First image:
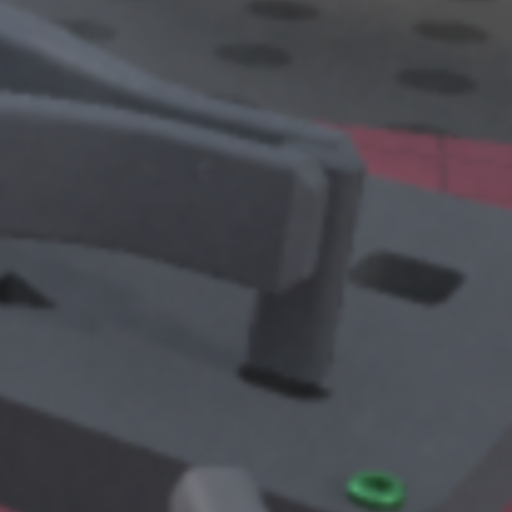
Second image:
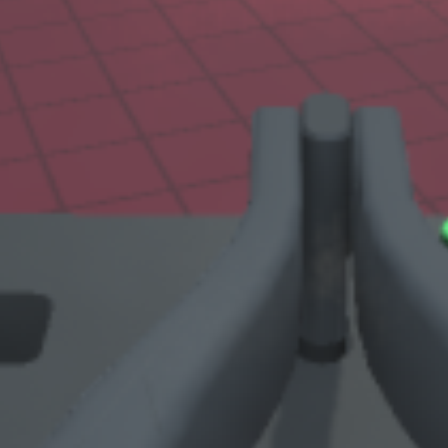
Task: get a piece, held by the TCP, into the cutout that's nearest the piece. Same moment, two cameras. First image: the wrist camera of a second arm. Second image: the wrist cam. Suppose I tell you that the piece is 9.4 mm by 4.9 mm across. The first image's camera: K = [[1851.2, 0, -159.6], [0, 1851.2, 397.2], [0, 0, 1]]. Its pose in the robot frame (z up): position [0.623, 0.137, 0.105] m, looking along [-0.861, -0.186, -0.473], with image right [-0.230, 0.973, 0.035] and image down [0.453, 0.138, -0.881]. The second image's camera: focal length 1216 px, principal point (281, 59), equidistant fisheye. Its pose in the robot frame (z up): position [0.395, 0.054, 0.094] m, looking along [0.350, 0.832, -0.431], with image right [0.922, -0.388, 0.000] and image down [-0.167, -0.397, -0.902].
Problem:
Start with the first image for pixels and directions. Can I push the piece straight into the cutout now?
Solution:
Yes. It's lined up and straight, so guide it straight in.

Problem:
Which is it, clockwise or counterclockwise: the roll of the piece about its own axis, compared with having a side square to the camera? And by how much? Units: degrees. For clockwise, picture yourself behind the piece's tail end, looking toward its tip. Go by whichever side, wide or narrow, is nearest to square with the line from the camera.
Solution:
Clockwise, 20°

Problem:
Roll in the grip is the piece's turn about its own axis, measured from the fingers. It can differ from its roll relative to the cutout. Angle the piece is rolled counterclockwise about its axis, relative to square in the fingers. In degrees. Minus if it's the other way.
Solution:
0
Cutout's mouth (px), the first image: (284, 381)
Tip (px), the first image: (286, 368)
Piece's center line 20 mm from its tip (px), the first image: (315, 196)
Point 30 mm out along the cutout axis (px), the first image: (328, 118)
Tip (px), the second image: (321, 320)
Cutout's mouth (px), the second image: (321, 331)
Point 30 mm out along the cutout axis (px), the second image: (326, 77)
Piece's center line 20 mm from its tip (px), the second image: (325, 156)
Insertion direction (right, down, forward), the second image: [0.00, 0.90, 0.43]
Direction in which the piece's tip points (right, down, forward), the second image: [0.00, 0.90, 0.43]
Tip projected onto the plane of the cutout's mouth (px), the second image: (321, 331)
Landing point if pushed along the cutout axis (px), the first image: (284, 381)
